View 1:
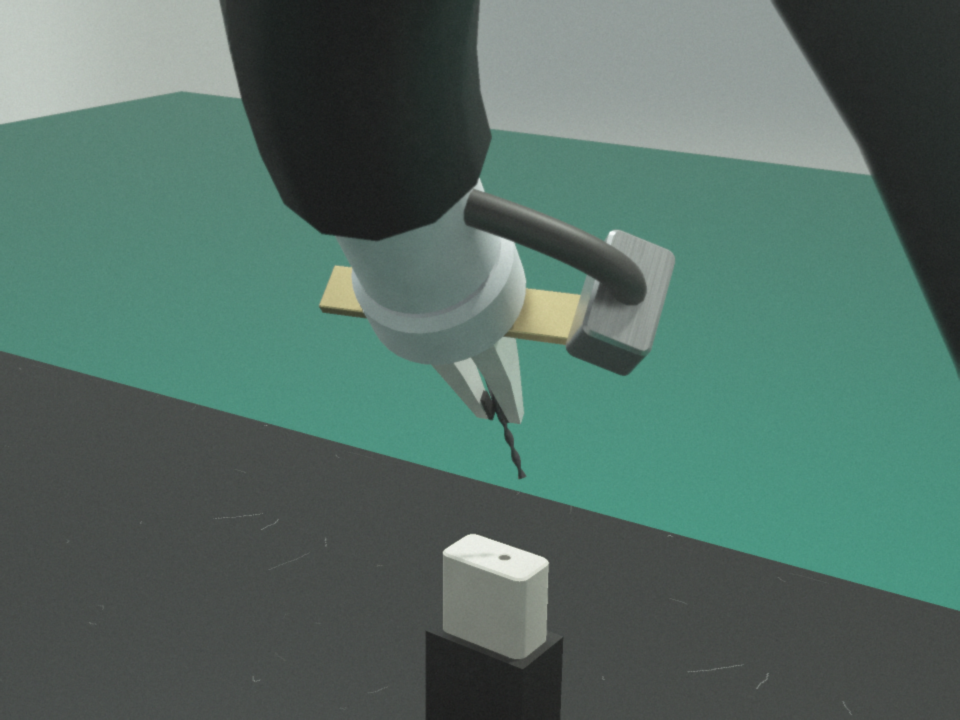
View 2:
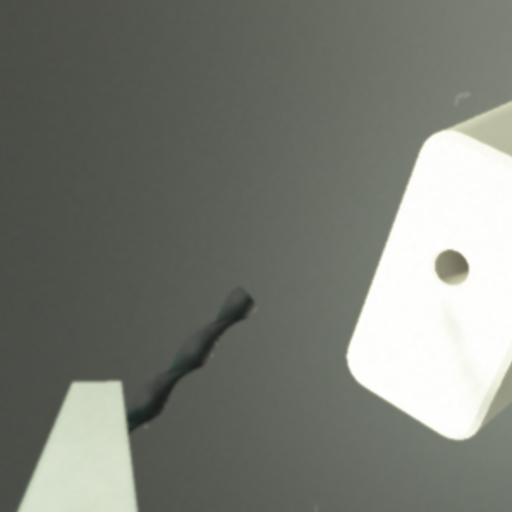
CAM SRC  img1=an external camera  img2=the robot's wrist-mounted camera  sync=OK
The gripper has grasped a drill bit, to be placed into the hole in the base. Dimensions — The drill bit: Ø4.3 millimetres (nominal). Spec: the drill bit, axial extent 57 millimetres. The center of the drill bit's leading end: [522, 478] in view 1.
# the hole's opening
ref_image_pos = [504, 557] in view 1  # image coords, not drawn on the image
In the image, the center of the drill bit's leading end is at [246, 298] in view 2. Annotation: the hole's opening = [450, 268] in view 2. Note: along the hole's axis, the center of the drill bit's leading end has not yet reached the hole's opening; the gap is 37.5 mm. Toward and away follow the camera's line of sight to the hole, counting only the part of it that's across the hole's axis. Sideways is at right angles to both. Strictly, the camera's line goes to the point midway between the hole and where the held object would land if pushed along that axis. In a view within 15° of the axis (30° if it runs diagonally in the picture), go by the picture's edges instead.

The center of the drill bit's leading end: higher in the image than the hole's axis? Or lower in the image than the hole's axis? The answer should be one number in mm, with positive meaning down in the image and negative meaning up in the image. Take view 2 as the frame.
-11.2
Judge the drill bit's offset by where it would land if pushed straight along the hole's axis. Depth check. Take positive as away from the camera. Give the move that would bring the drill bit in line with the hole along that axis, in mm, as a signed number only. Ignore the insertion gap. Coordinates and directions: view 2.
-7.3
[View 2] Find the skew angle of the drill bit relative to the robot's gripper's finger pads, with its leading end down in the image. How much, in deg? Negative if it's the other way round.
-20.1
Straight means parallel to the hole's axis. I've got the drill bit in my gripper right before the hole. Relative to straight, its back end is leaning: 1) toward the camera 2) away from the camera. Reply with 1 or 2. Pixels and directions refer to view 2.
2
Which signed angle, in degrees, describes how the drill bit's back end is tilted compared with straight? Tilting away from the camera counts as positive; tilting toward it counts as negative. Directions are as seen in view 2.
+13.3°
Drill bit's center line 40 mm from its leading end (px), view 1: [496, 401]
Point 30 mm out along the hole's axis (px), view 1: [505, 501]
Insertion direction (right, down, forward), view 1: [-0.01, 0.94, 0.34]
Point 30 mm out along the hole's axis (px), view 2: [350, 330]
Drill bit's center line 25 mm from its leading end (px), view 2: [137, 414]
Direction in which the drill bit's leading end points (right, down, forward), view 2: [0.61, -0.65, 0.46]
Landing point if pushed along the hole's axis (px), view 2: [382, 227]
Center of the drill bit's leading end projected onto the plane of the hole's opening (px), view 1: [520, 547]
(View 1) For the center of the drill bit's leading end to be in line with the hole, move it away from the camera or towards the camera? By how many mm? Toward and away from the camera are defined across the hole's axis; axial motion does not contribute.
Towards, 10.8 mm
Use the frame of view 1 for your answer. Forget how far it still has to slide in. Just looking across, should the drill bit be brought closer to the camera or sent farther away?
closer
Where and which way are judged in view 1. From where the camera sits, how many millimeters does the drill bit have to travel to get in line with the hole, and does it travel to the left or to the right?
7.9 mm, to the left
